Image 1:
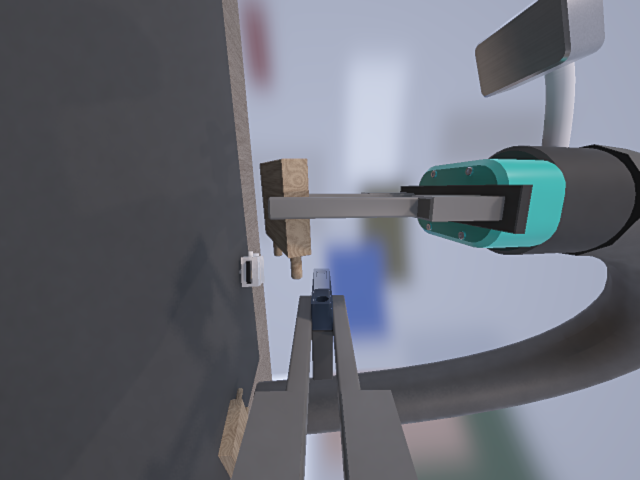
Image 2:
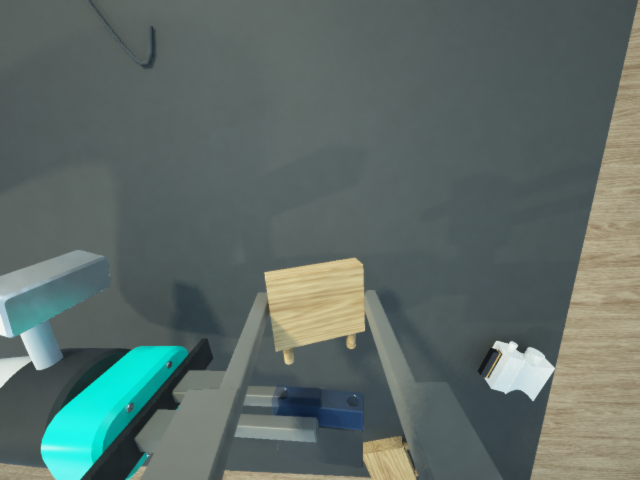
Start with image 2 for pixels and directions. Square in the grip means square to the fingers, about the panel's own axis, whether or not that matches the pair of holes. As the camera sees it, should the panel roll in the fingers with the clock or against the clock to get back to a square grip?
with the clock
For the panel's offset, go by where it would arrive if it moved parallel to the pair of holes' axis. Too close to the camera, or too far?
Too far.
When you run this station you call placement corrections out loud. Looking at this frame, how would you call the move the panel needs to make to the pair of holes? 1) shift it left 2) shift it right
1
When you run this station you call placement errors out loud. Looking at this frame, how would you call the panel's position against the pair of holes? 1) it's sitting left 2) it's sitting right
2
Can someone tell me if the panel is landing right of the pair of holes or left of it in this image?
It's landing right of it.
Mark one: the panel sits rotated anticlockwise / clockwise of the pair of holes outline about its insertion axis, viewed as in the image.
anticlockwise
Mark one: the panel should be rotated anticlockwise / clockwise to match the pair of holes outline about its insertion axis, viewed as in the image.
clockwise
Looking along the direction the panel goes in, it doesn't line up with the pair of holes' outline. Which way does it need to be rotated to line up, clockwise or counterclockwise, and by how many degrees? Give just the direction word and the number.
clockwise 23
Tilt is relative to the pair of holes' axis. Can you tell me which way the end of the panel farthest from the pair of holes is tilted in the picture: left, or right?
Left
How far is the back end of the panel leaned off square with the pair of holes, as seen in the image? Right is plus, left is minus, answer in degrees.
-2°
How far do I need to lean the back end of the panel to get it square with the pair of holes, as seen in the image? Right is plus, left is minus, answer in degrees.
2°
